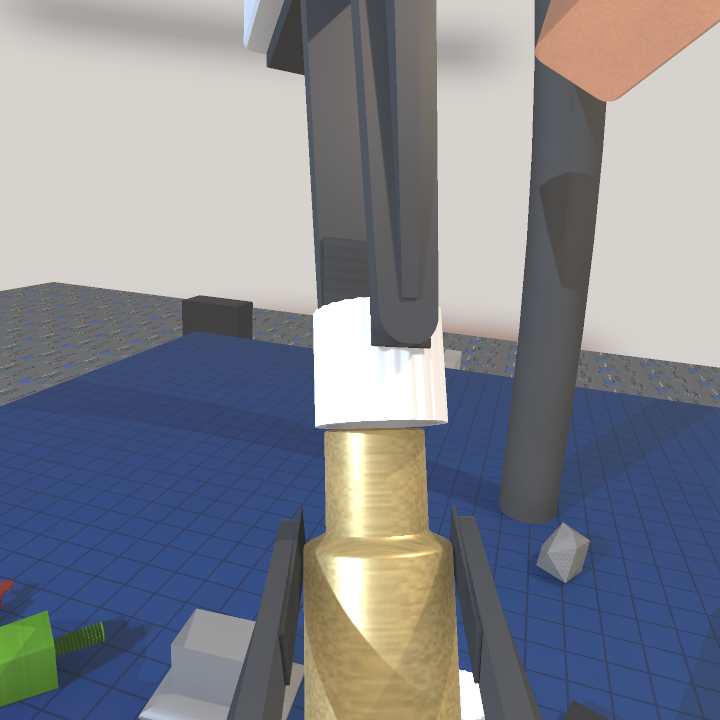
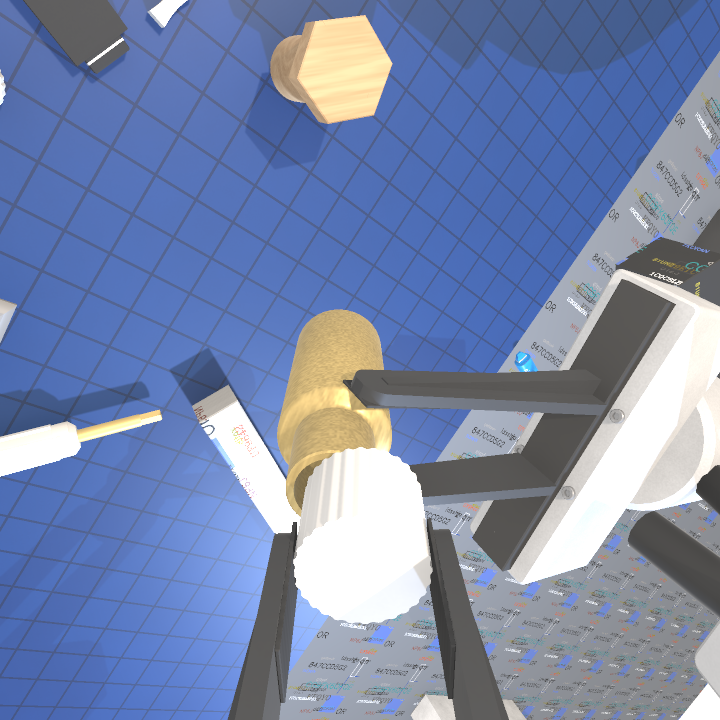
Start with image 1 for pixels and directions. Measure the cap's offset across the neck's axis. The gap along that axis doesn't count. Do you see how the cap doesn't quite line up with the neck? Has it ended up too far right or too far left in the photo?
It's ended up too far right.
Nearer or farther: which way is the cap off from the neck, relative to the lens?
Nearer
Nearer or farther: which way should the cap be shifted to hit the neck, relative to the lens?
Farther
